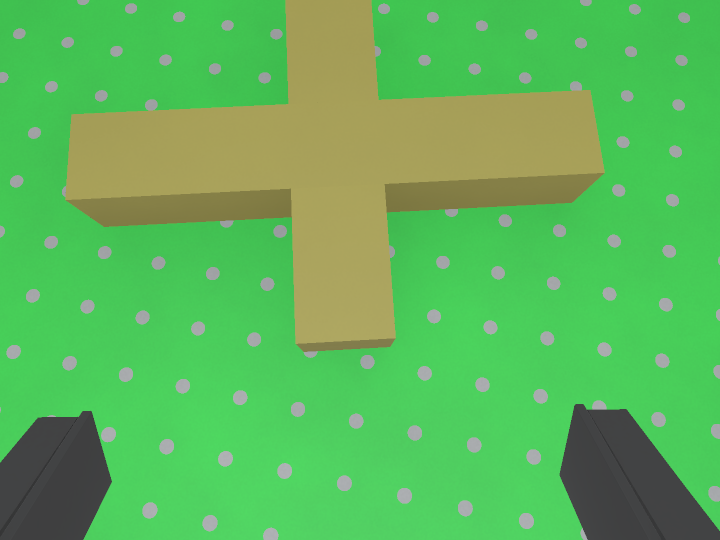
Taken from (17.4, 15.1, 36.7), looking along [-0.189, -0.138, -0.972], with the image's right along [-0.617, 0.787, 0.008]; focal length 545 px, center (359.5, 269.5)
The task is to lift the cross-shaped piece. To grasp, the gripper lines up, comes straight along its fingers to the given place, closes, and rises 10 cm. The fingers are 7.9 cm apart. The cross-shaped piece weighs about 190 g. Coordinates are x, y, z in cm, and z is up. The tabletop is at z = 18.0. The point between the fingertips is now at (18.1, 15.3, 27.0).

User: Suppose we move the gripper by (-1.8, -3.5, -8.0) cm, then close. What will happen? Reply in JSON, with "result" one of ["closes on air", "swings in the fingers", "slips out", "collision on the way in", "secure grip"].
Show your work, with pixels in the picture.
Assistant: Open fingertips: (176, 312) and (416, 309)
Their height above the table: 1.0 cm
Way in: clear.
The fingers overlap it by 2.1 cm from their tips.
Width at the pads: 3.0 cm
Once gripped, the pads press on it head-on.
Weight: about 190 g
Center of mass: (337, 161)
The pads can hold that.
Answer: {"result": "secure grip"}
